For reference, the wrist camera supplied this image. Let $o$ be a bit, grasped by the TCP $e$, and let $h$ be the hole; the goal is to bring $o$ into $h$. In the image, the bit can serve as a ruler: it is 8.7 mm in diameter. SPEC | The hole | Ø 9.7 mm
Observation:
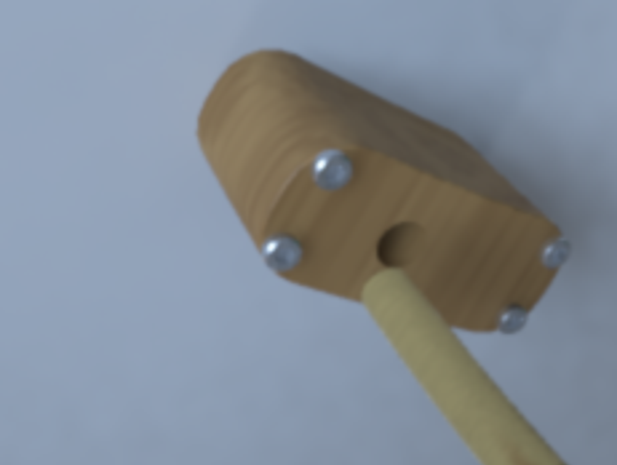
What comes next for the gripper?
Move the bit 7 mm right and 10 mm to the far side. Then push it straight in.

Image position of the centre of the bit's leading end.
[384, 288]

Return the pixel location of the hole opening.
[401, 245]

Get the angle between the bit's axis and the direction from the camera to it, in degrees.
47°

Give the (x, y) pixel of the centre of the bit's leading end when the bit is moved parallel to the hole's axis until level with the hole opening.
[343, 233]

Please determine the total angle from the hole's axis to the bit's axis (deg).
2°
